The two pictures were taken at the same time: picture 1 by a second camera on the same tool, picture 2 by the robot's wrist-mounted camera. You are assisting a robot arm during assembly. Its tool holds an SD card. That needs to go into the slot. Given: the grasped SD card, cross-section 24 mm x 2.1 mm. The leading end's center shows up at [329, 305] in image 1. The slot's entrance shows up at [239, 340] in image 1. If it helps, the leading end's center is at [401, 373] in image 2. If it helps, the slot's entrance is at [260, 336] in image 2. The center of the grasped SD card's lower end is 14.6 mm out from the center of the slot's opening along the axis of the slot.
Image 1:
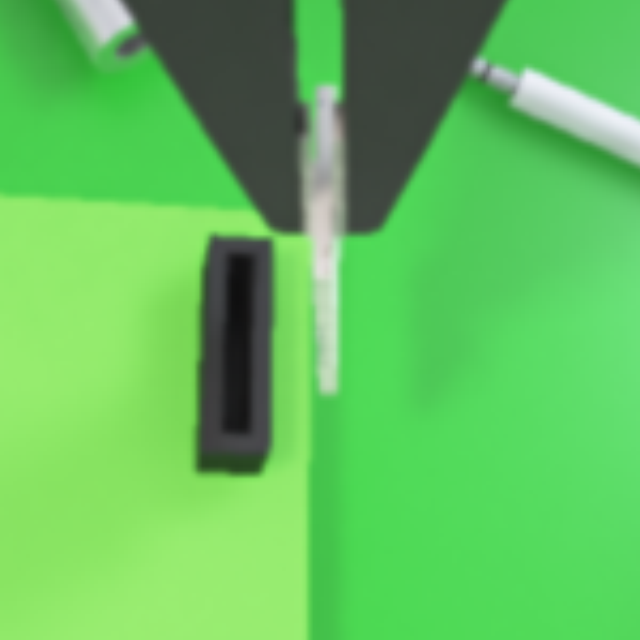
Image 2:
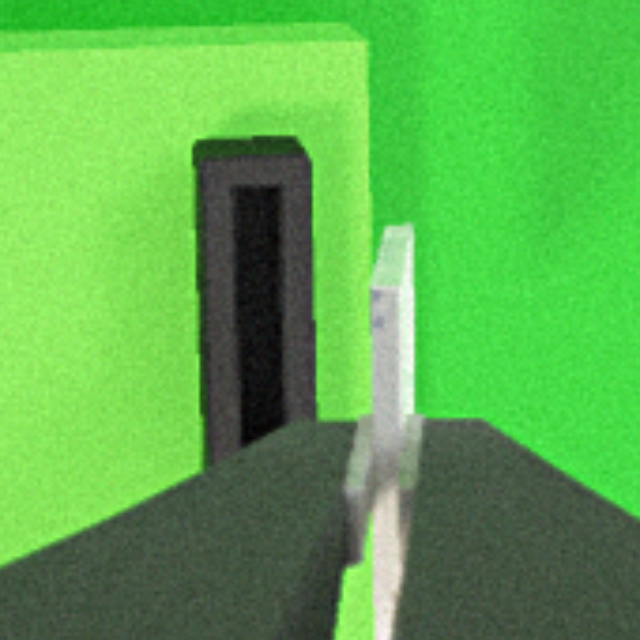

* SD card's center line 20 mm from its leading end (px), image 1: [326, 229]
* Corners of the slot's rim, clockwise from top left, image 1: [228, 251], [254, 253], [250, 432], [222, 431]
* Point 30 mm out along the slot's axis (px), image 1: [266, 250]
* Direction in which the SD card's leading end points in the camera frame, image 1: [0.00, 0.35, 0.94]
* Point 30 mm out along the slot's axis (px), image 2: [296, 432]
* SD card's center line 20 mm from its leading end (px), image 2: [393, 427]
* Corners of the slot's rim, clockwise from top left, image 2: [235, 190], [278, 188], [285, 479], [243, 482]
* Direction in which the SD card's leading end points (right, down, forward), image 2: [0.01, -0.07, 1.00]
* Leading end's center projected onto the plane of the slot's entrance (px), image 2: [376, 331]
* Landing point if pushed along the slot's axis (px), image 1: [312, 345]

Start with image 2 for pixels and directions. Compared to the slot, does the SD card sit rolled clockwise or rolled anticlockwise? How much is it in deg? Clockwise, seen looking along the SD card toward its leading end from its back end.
Clockwise, 0.5°

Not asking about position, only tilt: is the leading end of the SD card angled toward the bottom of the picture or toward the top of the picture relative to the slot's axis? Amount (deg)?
Down, 3.6°

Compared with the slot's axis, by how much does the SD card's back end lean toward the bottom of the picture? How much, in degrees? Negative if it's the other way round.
-3.6

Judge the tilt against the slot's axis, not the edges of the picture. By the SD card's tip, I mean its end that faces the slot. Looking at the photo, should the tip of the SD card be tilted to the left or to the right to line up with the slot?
To the left.

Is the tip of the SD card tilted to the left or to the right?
The tip is tilted to the right.

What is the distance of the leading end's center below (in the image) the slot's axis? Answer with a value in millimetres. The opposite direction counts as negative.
0.0

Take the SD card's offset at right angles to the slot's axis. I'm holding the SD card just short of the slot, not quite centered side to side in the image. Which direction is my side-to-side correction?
Leftward.

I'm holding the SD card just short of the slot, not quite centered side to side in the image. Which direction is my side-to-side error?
Rightward.
